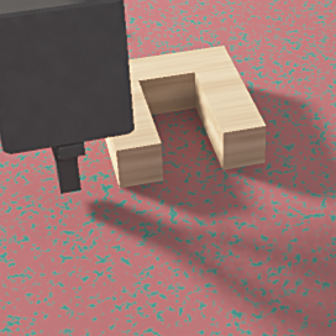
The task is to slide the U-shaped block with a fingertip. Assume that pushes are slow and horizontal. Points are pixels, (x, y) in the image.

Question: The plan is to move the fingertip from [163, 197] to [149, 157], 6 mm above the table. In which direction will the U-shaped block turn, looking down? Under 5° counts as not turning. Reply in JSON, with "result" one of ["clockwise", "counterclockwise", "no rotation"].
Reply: {"result": "clockwise"}
